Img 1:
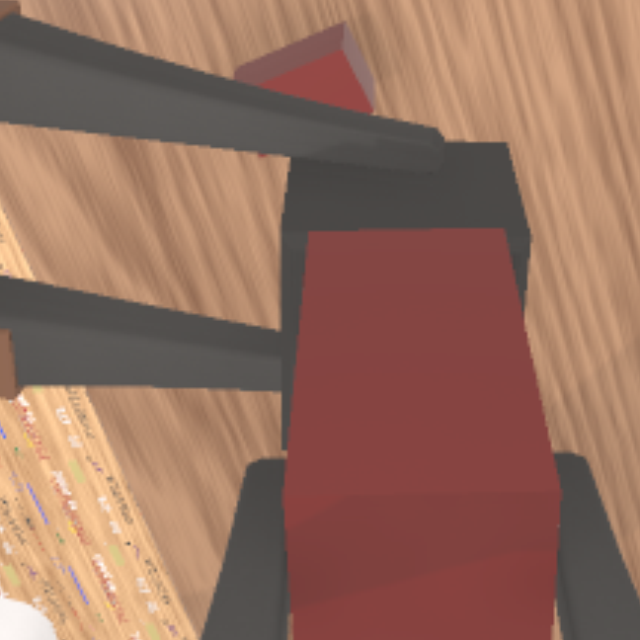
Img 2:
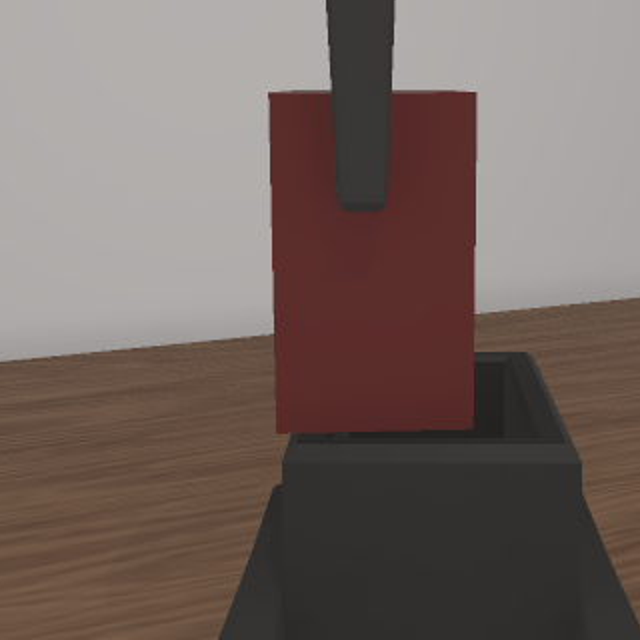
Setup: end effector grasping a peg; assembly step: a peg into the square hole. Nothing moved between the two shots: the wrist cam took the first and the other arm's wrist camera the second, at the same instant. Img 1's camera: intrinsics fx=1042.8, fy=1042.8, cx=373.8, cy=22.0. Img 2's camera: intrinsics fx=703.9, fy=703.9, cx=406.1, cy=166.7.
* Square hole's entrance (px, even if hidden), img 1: [401, 357]
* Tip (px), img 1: [407, 310]
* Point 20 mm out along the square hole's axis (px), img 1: [405, 448]
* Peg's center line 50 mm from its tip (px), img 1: [421, 578]
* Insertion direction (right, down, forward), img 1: [0.00, -0.37, 0.93]
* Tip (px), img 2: [375, 389]
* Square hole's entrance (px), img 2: [429, 391]
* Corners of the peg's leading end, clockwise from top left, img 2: [297, 357], [451, 354], [473, 429], [276, 433]
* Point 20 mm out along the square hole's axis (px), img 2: [429, 280]
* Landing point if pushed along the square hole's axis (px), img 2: [375, 389]
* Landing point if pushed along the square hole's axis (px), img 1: [407, 309]

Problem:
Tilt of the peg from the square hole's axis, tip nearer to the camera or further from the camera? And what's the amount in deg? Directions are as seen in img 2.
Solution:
0.0°

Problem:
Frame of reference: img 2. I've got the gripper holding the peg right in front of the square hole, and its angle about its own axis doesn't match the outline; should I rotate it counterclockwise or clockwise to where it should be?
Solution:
Rotate it 2.6° clockwise.

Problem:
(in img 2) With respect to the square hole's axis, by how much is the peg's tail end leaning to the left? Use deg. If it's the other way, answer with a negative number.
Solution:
0.0

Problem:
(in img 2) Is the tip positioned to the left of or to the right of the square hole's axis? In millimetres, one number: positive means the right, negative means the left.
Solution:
-9.5

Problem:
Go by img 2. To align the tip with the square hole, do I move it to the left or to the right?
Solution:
Right

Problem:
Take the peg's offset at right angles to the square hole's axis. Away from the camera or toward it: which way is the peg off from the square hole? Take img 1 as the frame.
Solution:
toward
